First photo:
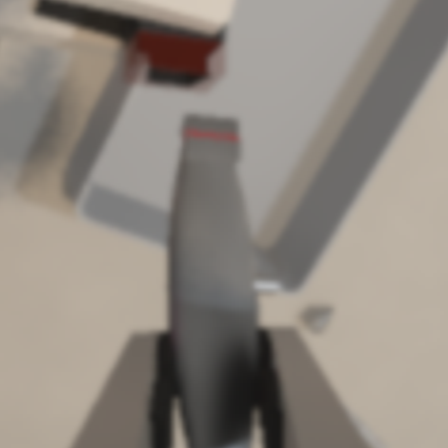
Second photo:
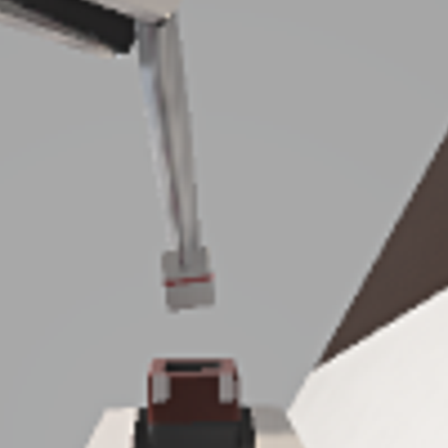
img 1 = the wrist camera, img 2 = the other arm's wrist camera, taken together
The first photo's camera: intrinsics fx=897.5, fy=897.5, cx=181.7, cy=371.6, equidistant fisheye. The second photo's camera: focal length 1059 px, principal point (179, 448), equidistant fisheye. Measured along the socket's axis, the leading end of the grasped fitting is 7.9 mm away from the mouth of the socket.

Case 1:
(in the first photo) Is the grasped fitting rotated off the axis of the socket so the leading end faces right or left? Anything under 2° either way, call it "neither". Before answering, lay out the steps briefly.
Leading end at (205, 122)
50 mm back along its center line: (217, 385)
If it were straight, that would be at (199, 386)
The difference has a component of 17.3 px right
At about 5.54 px/mm, that's 17.3 / 5.54 = 3.1 mm
Its rear end leans asin(3.1 / 50) = 4° that way, so its leading end points left
=> Left
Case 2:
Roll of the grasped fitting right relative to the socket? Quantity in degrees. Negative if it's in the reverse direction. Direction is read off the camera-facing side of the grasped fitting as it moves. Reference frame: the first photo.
3
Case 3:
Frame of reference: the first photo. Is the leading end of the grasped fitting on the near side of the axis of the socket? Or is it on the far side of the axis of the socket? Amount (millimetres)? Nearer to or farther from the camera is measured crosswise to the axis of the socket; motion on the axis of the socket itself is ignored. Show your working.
The first photo: leading end at (205, 122), socket at (173, 79)
The second photo: leading end at (192, 306), socket at (192, 365)
Let g be the gap along the axis, d the offset away from the first photo's camera, and s the offset to the right in the first photo
s ≈ 6.2 mm
In the first photo it looks 8.1 mm out along the axis: 0.94 g + 0.34 d - 0.01 s = 8.1
In the second photo it looks 0.1 mm across the axis (right is positive): 0.96 d - 0.29 s = 0.1
Solving: g = 8.0 mm, d = 2.0 mm
=> 2.0 mm to the far side
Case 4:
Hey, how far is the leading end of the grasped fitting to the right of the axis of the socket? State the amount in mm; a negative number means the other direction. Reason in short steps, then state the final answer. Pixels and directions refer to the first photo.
Leading end at (205, 122), socket at (173, 79)
Gap along the axis ≈ 7.9 mm
Pushed straight in, it lands at (206, 83)
Its miss has a component of 32.8 px right
Scale that way ≈ 5.26 px/mm
Offset = 32.8 / 5.26 = 6.2 mm
=> 6.2
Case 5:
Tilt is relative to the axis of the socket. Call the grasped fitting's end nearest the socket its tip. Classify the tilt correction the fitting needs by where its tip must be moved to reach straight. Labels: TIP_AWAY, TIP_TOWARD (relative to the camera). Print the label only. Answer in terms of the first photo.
TIP_TOWARD
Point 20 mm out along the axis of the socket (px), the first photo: (170, 180)
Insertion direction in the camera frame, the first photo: [0.03, -1.00, 0.03]
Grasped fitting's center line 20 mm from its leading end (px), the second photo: (175, 173)
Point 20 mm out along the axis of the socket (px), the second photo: (190, 225)
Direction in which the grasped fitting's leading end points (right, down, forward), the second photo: [0.13, 0.98, 0.18]
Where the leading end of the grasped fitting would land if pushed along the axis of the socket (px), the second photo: (193, 359)
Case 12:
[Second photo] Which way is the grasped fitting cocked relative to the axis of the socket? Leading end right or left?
Right
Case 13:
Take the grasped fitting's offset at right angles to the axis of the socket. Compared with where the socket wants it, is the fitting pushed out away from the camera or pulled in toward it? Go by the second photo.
Pushed out
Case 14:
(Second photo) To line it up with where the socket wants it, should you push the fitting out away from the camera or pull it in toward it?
Pull in
